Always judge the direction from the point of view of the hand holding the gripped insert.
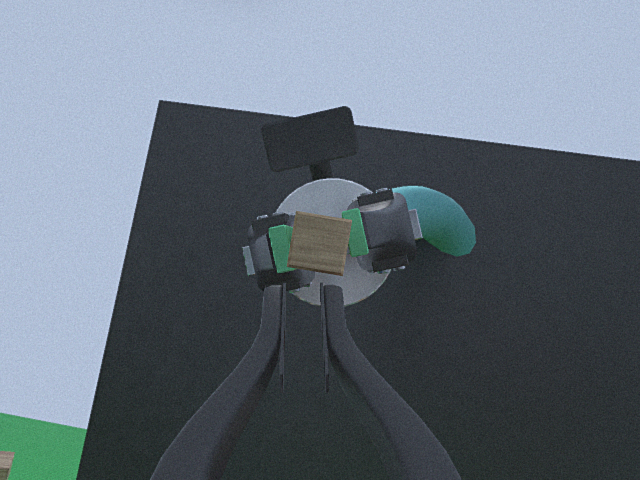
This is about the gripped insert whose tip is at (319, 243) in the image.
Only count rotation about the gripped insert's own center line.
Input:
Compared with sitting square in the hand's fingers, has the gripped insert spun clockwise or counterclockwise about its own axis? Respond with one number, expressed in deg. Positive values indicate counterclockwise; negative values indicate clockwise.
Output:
+22

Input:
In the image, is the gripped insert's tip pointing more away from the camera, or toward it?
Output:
toward

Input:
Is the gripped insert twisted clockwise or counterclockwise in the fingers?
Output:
counterclockwise
